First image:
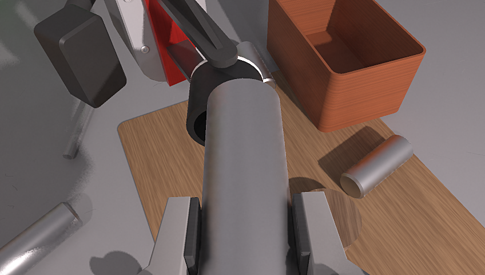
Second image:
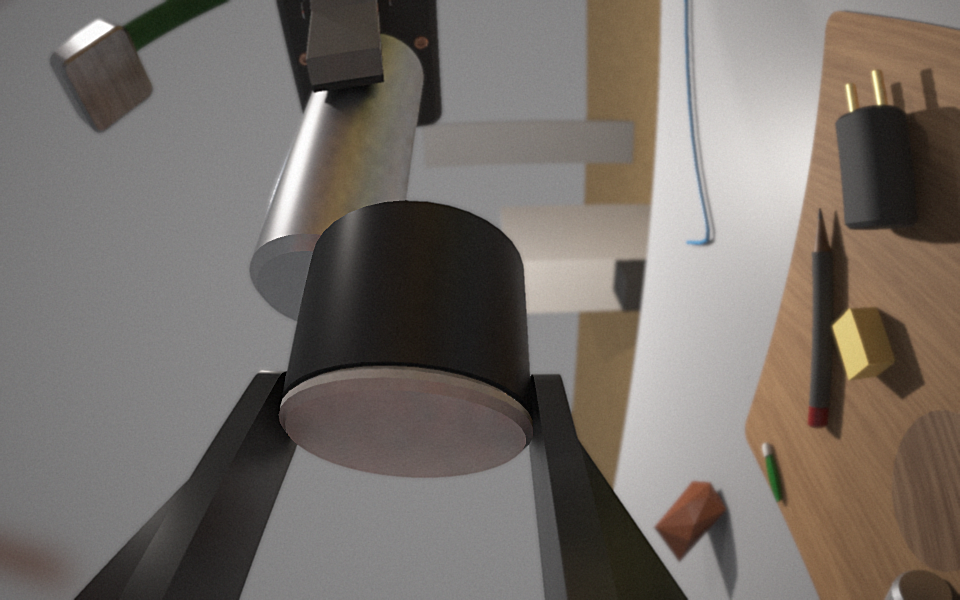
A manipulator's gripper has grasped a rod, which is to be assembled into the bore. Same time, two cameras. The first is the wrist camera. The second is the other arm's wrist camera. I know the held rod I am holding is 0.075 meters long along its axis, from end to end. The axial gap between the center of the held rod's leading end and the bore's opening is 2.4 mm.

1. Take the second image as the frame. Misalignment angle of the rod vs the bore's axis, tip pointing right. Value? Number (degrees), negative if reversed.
0
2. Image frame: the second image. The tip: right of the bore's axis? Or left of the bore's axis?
Left
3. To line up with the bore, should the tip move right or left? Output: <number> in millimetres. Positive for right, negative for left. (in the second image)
16.1
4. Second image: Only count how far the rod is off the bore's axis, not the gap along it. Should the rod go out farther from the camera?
No
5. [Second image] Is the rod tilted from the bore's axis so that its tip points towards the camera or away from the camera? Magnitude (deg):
0 deg
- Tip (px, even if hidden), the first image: (243, 101)
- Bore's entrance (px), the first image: (226, 128)
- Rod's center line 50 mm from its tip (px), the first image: (246, 224)
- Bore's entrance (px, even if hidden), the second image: (417, 275)
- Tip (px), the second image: (319, 293)
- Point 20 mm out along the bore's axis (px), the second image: (425, 190)
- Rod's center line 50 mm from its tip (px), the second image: (359, 125)
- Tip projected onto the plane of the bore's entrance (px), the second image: (317, 304)
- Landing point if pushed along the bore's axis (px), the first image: (243, 96)
